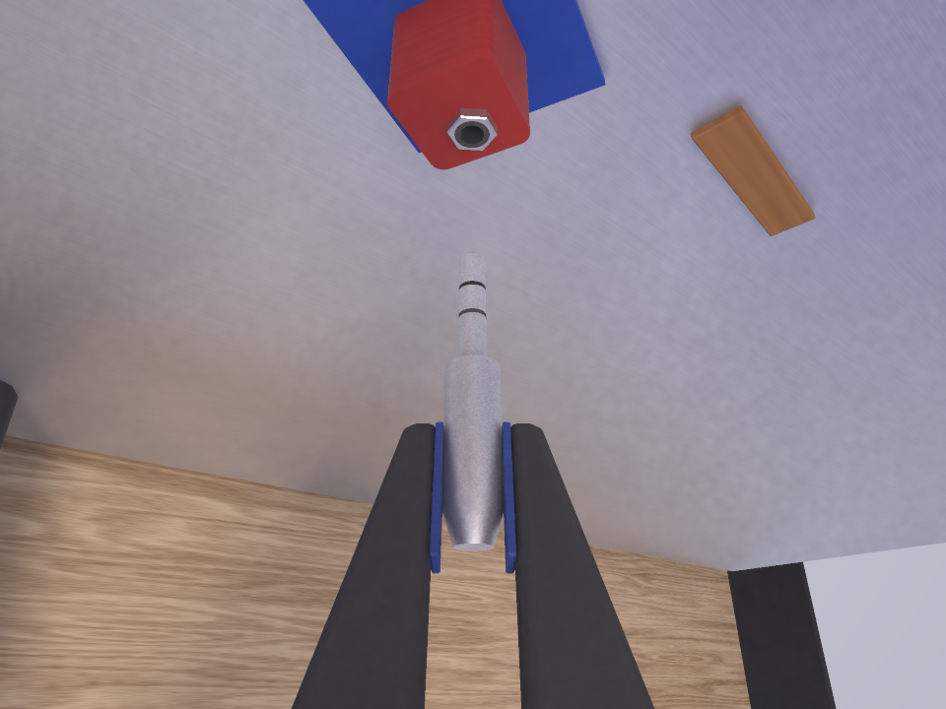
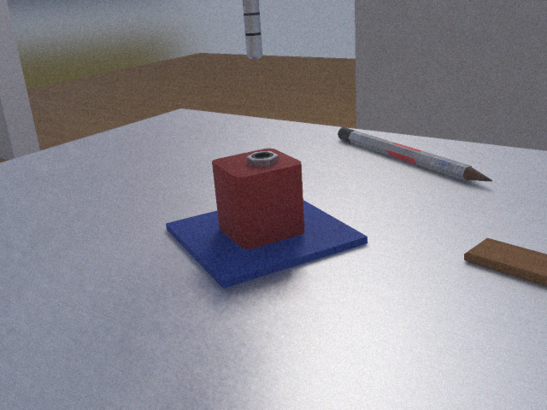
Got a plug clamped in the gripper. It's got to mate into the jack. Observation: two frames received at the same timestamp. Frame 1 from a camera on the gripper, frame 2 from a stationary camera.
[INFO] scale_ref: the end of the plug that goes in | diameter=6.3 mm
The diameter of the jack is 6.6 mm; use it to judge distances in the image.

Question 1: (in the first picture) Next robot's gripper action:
It's lined up and straight, so slide it straight in.
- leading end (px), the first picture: (472, 257)
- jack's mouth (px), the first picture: (472, 134)
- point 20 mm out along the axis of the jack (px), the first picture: (472, 191)
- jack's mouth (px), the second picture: (262, 155)
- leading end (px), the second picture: (254, 58)
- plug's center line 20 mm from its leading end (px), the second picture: (251, 5)
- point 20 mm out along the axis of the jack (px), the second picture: (258, 109)
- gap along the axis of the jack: 40.7 mm
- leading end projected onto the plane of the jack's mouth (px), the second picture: (262, 155)
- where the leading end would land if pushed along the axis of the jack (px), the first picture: (472, 134)
